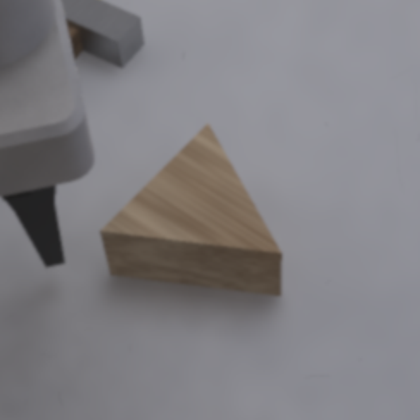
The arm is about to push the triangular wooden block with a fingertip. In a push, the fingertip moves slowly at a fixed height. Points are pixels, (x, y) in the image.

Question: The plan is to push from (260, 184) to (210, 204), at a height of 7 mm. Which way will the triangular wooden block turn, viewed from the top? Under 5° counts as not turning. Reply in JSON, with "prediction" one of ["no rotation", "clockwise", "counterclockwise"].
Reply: {"prediction": "counterclockwise"}
